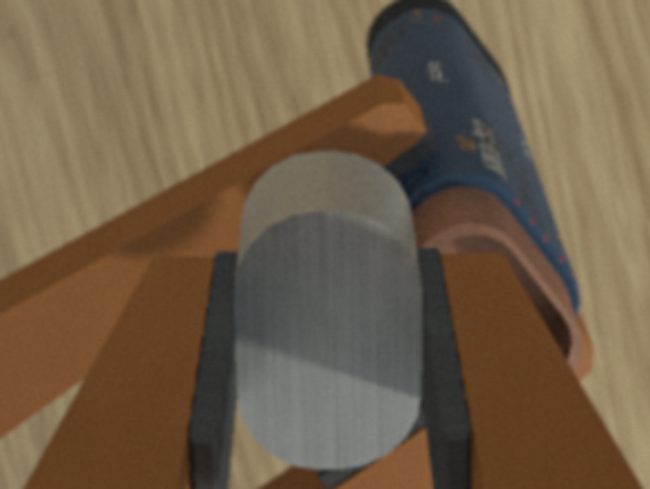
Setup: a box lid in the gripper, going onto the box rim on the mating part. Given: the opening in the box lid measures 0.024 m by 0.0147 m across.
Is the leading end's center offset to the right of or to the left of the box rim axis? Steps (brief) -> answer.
Leading end at [327, 272], box rim at [494, 314]
Gap along the axis ≈ 2.1 mm
Pushed straight on, it lands at [327, 263]
Its miss has a component of 159.5 px to the left
Scale that way ≈ 9.55 px/mm
Offset = 159.5 / 9.55 = 16.7 mm
Answer: Left
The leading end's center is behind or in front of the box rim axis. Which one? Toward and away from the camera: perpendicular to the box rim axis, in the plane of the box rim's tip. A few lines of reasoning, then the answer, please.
Leading end at [327, 272], box rim at [494, 314]
Gap along the axis ≈ 2.1 mm
Pushed straight on, it lands at [327, 263]
Its miss has a component of 70.6 px toward the viewer
Scale that way ≈ 8.7 px/mm
Offset = 70.6 / 8.7 = 8.1 mm
Answer: In front
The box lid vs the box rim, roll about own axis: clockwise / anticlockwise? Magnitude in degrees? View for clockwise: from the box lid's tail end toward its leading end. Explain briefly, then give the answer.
Across its leading end, its midline runs from [242, 273] to [412, 271]
Matched to the box rim, that would run from [260, 318] to [396, 225]
So it's rolled about 36° clockwise
Answer: Clockwise, 36°
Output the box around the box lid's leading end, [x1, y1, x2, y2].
[241, 150, 412, 389]
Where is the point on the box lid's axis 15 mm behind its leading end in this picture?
[328, 340]
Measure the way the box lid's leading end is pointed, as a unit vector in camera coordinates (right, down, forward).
[0.00, -0.29, 0.96]
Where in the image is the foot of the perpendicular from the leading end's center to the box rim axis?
[496, 323]
